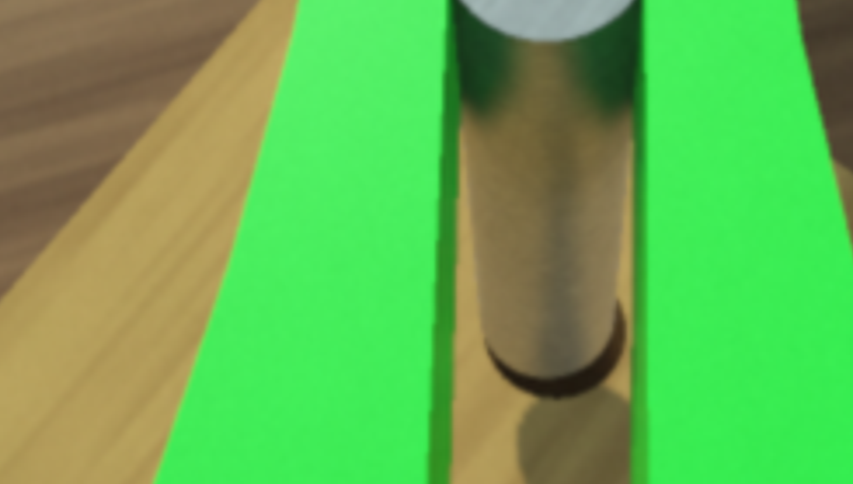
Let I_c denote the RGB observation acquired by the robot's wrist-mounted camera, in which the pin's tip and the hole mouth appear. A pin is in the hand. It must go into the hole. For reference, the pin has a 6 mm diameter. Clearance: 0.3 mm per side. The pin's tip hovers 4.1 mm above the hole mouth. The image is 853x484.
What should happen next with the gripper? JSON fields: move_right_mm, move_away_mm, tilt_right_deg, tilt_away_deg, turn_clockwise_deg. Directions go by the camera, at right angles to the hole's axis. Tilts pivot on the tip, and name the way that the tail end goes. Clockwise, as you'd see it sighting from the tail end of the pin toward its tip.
{"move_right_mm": 0.4, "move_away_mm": 0.4, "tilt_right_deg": 0, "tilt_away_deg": 0, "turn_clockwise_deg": 0}
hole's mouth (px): (555, 330)
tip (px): (546, 312)
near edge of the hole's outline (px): (554, 399)
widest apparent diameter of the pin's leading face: 135 px
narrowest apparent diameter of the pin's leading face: 128 px
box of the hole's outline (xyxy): [483, 262, 626, 399]
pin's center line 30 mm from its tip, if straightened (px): (546, 36)
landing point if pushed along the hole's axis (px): (546, 338)
